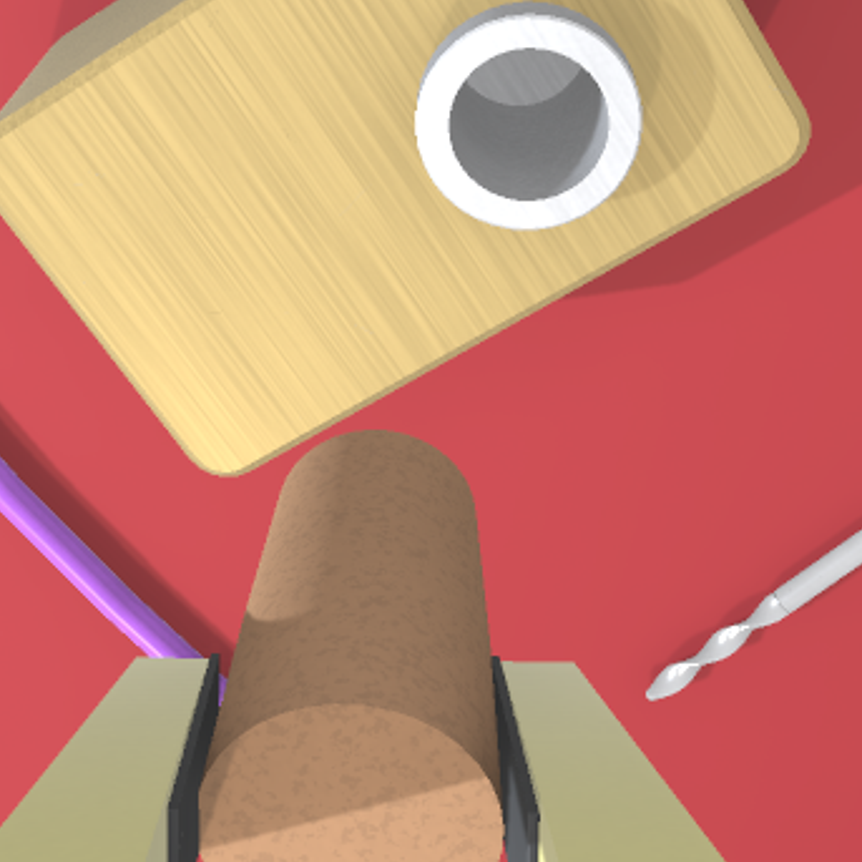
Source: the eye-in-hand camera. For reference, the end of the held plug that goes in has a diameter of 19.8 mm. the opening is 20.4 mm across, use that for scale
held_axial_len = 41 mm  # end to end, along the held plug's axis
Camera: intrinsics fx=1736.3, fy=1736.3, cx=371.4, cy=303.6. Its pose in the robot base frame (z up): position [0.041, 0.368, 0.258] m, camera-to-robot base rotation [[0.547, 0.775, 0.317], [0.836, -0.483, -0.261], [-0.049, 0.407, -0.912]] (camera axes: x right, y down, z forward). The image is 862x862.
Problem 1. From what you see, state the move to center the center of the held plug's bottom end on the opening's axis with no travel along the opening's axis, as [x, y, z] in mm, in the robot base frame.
[-0.6, 19.2, 0.0]

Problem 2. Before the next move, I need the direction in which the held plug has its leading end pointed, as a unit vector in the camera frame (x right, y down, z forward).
[0.05, -0.41, 0.91]

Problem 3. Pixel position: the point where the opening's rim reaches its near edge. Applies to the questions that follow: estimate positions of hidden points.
x=529, y=48

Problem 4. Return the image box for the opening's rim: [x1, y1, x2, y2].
[449, 48, 608, 200]

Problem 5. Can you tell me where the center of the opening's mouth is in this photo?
x=528, y=125

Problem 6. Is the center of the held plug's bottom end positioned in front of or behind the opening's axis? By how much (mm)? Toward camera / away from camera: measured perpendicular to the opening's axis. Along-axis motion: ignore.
Behind, 10.7 mm

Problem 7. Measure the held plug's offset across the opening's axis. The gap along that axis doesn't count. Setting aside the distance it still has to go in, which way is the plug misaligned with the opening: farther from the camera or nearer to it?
Farther

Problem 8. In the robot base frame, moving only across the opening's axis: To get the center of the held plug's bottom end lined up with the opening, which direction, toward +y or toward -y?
+y

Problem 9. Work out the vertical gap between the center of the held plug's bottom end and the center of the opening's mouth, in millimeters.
78.6 mm

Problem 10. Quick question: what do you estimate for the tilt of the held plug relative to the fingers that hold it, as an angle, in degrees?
18°

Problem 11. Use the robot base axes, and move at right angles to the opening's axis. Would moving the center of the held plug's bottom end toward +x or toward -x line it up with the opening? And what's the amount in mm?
-x, 0.6 mm

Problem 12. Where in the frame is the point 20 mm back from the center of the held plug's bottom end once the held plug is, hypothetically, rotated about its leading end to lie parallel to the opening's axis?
x=364, y=649

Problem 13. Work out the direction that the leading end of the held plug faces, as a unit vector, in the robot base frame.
[0.00, 0.00, -1.00]

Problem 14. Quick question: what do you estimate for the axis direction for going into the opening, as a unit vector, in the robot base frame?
[0.00, 0.00, -1.00]

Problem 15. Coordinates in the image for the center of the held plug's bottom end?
x=376, y=517

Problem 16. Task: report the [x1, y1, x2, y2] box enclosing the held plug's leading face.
[277, 430, 475, 600]

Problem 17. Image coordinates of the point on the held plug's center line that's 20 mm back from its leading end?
x=364, y=649

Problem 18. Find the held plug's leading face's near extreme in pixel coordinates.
x=374, y=429

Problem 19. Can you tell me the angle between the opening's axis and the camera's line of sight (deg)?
18°

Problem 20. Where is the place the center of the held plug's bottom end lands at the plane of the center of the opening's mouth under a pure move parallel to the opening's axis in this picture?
x=404, y=204
